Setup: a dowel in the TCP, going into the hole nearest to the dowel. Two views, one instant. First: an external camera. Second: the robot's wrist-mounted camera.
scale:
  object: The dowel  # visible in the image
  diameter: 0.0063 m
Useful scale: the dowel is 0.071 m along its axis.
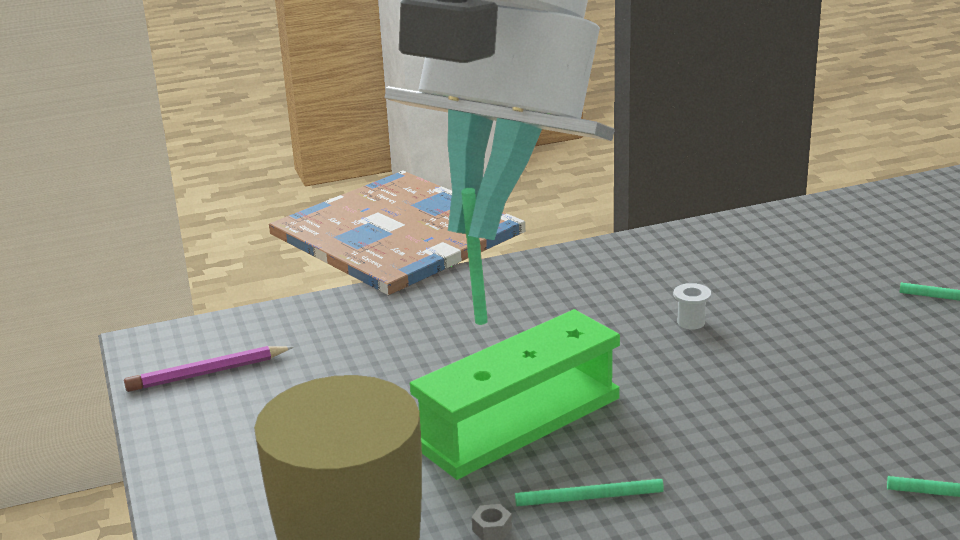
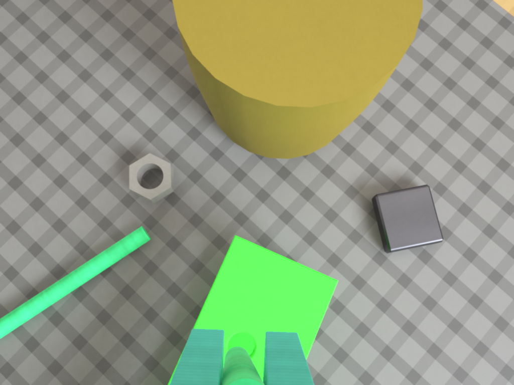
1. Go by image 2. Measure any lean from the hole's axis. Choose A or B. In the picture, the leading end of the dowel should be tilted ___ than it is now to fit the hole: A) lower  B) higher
B
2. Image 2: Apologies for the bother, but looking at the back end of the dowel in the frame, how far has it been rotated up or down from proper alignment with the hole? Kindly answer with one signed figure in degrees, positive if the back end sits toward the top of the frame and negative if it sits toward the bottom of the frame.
+2°
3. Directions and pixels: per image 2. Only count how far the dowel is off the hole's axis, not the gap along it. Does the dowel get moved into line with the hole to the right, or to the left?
right
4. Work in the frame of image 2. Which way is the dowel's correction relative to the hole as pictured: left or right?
Right
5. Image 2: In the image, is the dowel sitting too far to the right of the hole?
No
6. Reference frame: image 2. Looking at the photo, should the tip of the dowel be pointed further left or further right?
It should be pointed further right.
